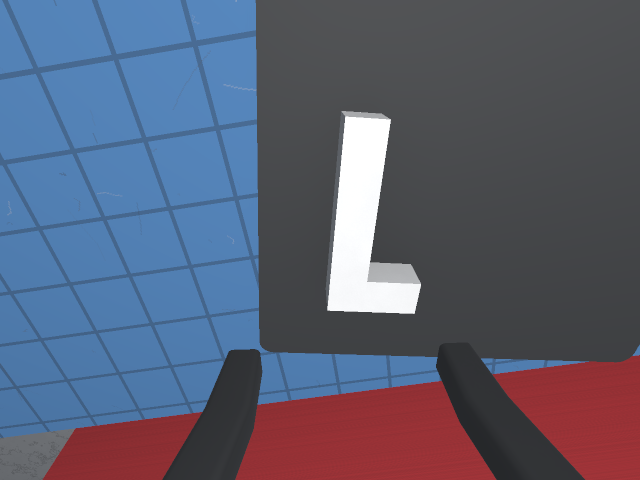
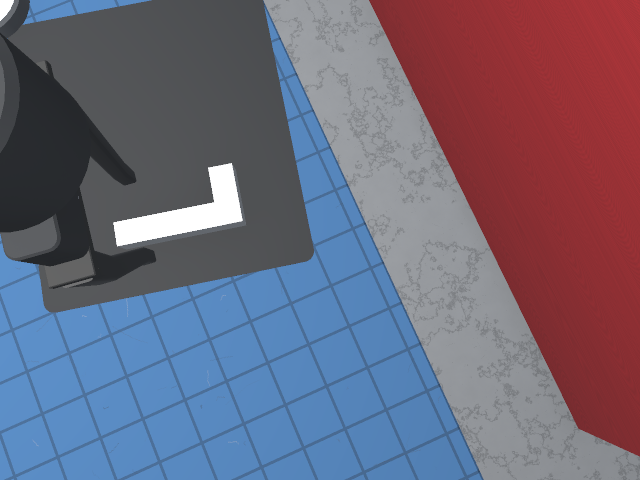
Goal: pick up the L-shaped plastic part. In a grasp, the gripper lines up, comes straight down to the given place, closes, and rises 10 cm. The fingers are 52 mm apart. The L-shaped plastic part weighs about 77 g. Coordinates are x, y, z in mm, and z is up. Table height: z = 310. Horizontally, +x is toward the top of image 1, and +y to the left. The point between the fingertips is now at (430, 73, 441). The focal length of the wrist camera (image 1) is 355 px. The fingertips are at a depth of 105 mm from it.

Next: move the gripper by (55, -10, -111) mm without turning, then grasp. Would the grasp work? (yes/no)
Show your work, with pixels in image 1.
Open fingertips: (300, 118) and (402, 116)
Their height above the table: 19 mm
Way in: clear.
The fingers overlap it by 5 mm from their tips.
Width at the pads: 22 mm
Once gripped, the pads press on it head-on.
Weight: about 77 g
Center of mass: (361, 235), 69 mm horizontally from the middle of where it's gripped
The pads can hold that.
Answer: yes

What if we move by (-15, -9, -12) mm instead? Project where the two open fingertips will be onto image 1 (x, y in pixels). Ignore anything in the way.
(294, 369) and (444, 364)

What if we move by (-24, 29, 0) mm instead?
(174, 420) and (336, 414)
